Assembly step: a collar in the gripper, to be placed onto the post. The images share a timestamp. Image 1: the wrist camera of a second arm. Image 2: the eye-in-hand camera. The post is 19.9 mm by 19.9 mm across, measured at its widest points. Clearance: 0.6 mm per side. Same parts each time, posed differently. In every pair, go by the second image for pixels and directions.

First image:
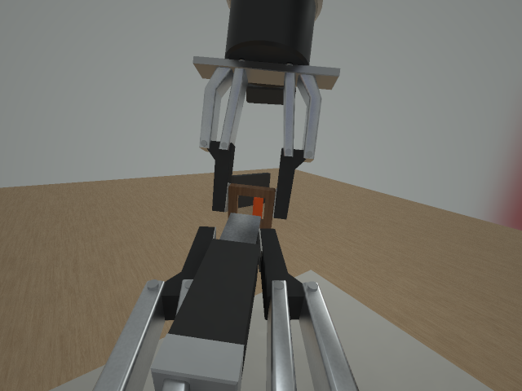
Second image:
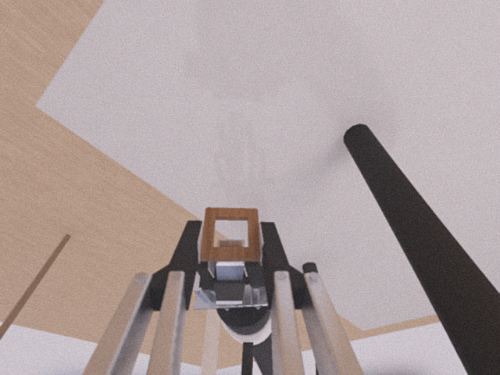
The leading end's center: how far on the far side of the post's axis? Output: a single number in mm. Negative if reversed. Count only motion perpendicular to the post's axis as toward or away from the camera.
0.0
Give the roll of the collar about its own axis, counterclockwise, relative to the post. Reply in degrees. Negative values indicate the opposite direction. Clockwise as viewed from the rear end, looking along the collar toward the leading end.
0
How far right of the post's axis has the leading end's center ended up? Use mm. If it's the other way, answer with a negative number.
0.0
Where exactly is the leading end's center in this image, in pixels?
[231, 234]
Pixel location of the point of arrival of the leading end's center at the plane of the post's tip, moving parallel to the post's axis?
[230, 250]
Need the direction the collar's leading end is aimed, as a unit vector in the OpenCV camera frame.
[-0.08, 0.64, 0.77]

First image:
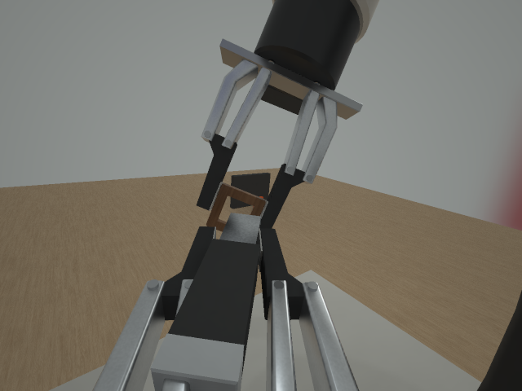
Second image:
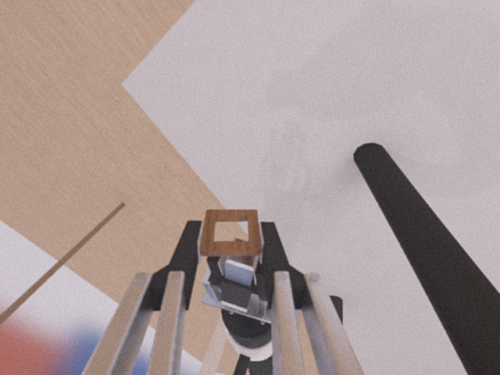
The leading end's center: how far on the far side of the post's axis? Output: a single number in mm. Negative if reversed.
3.8
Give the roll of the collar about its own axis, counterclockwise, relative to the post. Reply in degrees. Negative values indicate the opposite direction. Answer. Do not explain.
18
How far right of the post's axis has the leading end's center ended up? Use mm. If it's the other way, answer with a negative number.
-9.4
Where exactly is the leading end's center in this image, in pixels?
[231, 233]
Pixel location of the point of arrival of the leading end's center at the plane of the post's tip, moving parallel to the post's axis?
[230, 245]
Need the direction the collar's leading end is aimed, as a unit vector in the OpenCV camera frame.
[-0.03, 0.81, 0.59]

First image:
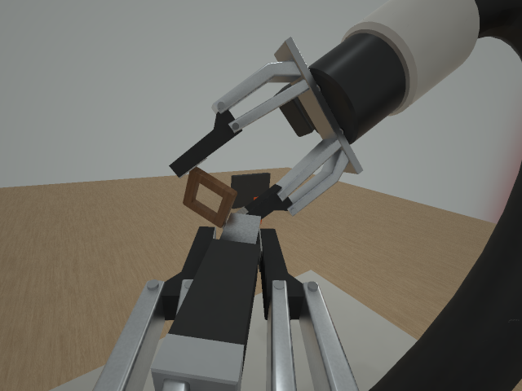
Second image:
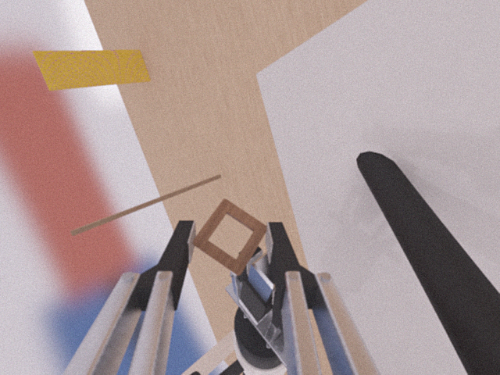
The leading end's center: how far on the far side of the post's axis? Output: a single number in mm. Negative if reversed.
9.5
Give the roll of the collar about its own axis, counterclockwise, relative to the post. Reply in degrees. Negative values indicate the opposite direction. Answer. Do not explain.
20
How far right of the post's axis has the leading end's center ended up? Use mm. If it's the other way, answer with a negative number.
-30.1
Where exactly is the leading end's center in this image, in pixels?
[230, 236]
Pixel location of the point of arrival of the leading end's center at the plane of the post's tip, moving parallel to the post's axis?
[230, 242]
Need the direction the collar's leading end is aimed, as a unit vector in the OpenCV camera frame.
[-0.16, 0.35, 0.92]

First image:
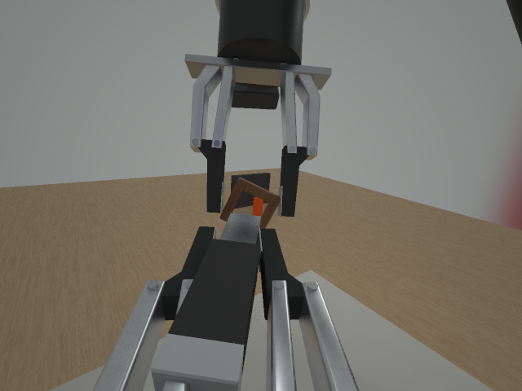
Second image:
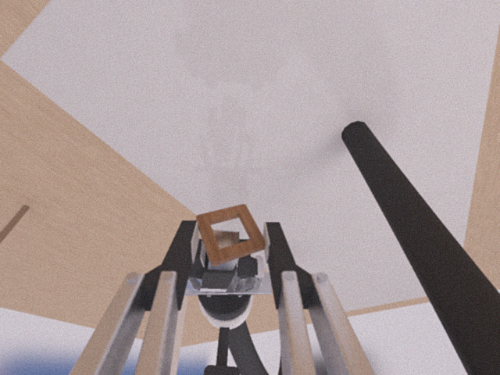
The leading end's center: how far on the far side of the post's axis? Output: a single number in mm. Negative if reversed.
-2.6
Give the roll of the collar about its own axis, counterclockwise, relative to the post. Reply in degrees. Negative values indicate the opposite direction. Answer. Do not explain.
21
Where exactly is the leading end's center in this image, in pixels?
[229, 234]
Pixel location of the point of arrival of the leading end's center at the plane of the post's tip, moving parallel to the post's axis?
[225, 245]
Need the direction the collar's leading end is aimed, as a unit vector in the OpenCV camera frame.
[-0.14, 0.71, 0.69]
